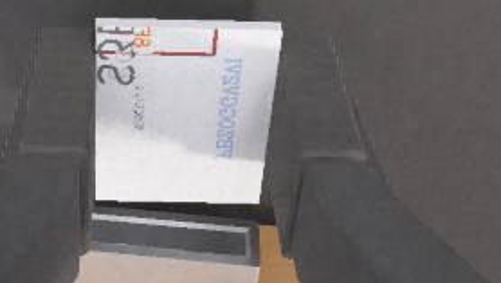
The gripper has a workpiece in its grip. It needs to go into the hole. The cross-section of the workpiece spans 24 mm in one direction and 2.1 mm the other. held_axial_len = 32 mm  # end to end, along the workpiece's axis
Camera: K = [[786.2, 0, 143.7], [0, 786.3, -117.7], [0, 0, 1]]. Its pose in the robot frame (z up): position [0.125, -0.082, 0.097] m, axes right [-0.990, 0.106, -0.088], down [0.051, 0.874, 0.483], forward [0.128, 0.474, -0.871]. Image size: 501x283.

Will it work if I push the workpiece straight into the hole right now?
Not yet. Turn the workpiece 5° clockwise, as seen from its rear end. Move the workpiece 2 mm to the left. Then slide it straight in.
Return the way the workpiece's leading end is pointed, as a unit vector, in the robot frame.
[0.13, 0.99, 0.03]
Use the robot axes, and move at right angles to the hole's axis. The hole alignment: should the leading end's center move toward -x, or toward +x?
+x
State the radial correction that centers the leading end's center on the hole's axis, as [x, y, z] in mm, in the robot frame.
[1.9, -0.2, -0.2]
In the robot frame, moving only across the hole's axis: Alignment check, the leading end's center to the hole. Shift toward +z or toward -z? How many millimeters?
0 mm
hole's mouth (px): (162, 234)
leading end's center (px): (177, 196)
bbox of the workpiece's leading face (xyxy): [95, 189, 258, 204]
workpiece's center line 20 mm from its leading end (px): (184, 94)
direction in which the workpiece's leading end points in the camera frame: [-0.03, 0.89, 0.46]
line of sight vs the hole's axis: 37°
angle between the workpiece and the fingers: 92°
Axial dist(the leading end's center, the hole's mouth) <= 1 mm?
no
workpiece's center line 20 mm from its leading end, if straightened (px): (183, 97)
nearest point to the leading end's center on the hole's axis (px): (164, 194)
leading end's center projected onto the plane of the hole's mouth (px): (174, 236)
